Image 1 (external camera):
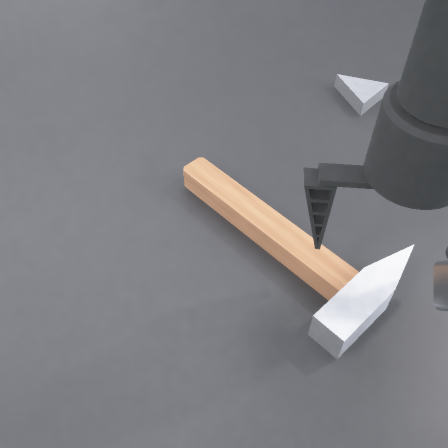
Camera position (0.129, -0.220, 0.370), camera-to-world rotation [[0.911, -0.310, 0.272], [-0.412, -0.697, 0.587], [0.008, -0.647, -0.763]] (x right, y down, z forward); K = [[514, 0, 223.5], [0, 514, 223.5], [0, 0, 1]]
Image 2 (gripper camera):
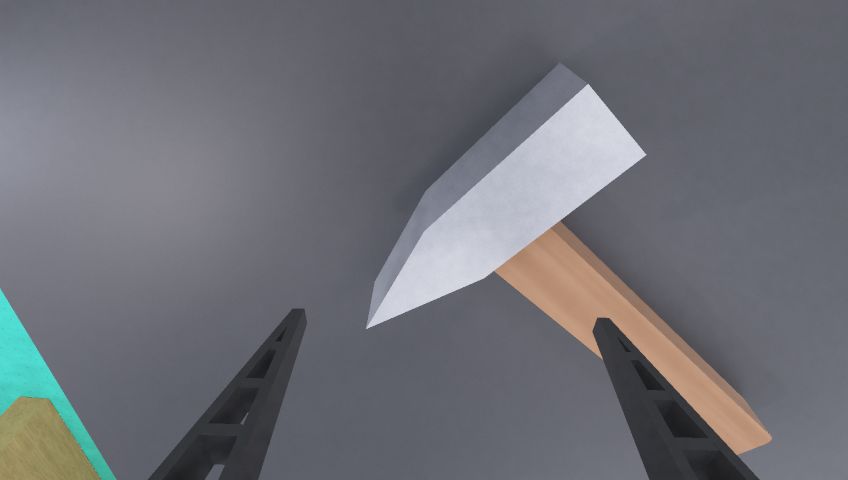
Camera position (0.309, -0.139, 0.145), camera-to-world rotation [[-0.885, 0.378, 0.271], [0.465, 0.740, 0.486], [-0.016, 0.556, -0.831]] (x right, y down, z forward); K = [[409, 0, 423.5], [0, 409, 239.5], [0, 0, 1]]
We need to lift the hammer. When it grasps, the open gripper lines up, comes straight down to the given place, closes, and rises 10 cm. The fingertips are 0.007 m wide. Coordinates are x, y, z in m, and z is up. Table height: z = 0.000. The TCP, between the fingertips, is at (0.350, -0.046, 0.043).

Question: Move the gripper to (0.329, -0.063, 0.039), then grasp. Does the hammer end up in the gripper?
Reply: No

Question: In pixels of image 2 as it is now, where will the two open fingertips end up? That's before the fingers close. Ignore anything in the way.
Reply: (329, 251) and (642, 261)

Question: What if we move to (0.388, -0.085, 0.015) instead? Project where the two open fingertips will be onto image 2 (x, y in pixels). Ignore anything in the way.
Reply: (180, 229) and (443, 237)
